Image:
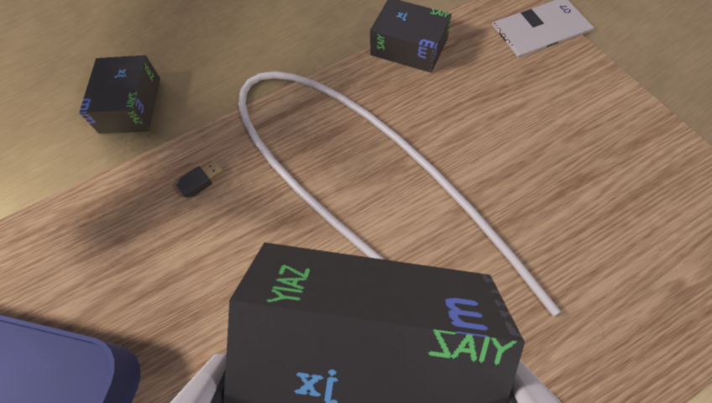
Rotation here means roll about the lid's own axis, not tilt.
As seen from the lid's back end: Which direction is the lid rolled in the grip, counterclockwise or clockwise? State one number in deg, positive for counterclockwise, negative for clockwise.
-9

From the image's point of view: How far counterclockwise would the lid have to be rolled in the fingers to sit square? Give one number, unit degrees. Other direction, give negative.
9
